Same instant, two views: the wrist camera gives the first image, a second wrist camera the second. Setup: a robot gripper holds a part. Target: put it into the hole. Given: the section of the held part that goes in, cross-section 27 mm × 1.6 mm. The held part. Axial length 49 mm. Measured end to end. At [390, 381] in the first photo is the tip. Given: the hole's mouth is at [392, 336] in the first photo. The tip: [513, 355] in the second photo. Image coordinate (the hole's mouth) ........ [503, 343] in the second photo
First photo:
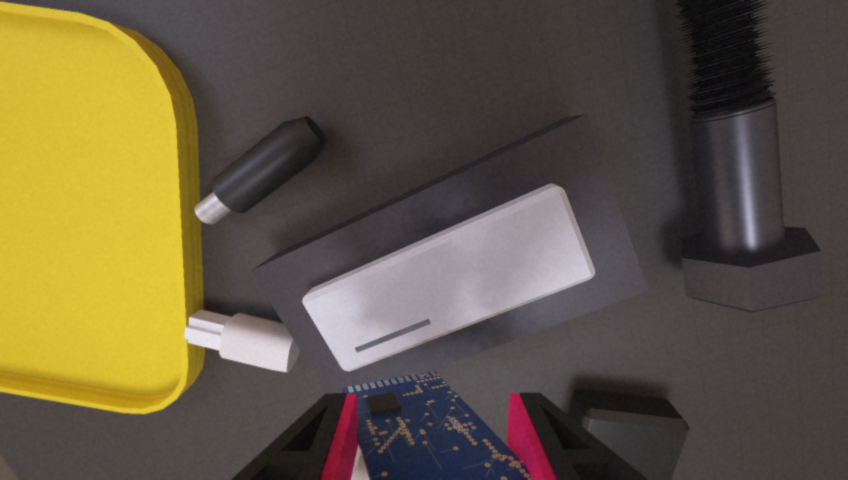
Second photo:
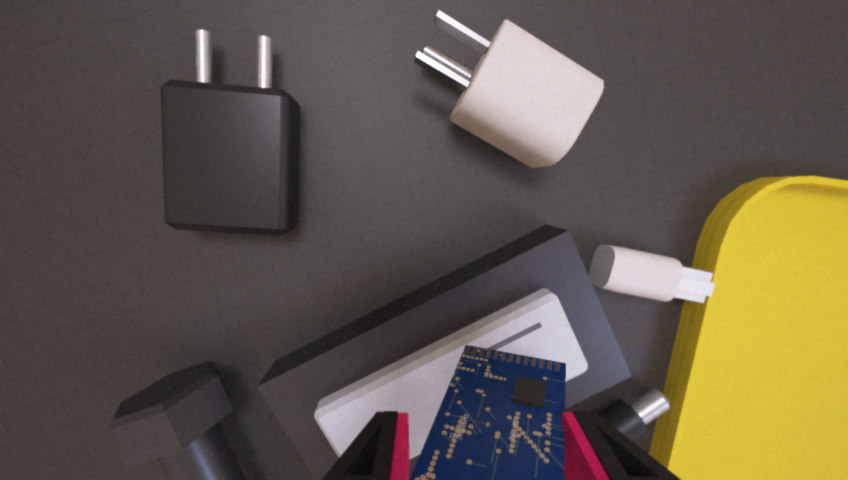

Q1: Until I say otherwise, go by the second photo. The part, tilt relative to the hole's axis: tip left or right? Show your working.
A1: Tip at [513, 355]
30 mm back along its center line: [493, 445]
If it were straight, that would be at [560, 425]
The difference has a component of 59.4 px left
At about 4.87 px/mm, that's 59.4 / 4.87 = 12.2 mm
Its rear end leans asin(12.2 / 30) = 24° that way, so its tip points right
So: Right
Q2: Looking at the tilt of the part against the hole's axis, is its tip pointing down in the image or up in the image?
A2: Up
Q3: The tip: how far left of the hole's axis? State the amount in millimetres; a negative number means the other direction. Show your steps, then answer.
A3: Tip at [513, 355], hole at [503, 343]
Gap along the axis ≈ 17.2 mm
Pushed straight in, it lands at [497, 331]
Its miss has a component of 6.3 px left
Scale that way ≈ 3.04 px/mm
Offset = 6.3 / 3.04 = 2.1 mm
So: 2.1
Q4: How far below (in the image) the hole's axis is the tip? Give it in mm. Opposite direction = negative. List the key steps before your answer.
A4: Tip at [513, 355], hole at [503, 343]
Gap along the axis ≈ 17.2 mm
Pushed straight in, it lands at [497, 331]
Its miss has a component of 12.3 px up in the image
Scale that way ≈ 2.94 px/mm
Offset = 12.3 / 2.94 = 4.2 mm
So: -4.2
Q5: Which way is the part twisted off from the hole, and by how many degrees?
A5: Clockwise, 26°
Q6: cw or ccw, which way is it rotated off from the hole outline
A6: cw
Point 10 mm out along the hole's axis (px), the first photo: [387, 353]
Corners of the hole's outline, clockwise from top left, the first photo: [354, 347], [428, 318], [431, 323], [357, 352]
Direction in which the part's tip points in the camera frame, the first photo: [-0.35, -0.06, 0.94]
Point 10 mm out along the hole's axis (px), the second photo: [512, 357]
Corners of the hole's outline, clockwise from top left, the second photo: [464, 359], [539, 321], [542, 326], [466, 364]
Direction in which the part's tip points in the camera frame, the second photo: [0.35, -0.35, 0.87]
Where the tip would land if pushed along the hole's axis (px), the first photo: [398, 347]
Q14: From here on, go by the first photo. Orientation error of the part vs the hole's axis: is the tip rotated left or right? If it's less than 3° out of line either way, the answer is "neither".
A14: Left
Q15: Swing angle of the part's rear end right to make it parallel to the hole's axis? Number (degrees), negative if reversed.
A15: -20
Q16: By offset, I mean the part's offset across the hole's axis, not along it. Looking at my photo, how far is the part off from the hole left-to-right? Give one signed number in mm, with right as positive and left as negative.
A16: +3.0 mm
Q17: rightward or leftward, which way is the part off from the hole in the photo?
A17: rightward
